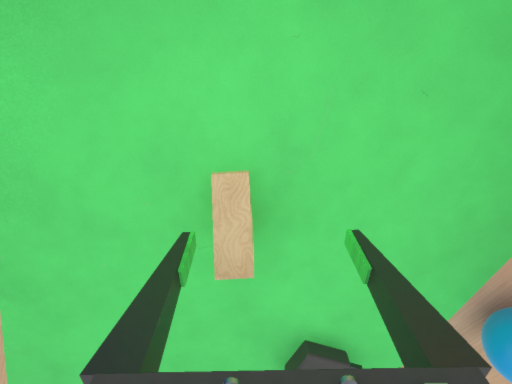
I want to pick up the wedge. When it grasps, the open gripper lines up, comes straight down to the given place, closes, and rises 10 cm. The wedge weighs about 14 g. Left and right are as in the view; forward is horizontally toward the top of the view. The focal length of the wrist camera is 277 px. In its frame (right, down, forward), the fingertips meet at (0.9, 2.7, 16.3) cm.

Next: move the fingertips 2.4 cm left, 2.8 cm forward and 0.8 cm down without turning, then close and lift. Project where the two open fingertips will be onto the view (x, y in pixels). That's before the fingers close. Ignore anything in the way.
(150, 189) and (306, 187)

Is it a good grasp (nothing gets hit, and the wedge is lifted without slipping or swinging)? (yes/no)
no

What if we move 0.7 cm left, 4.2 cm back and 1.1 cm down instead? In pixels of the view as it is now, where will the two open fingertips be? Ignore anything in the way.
(194, 277) and (321, 275)
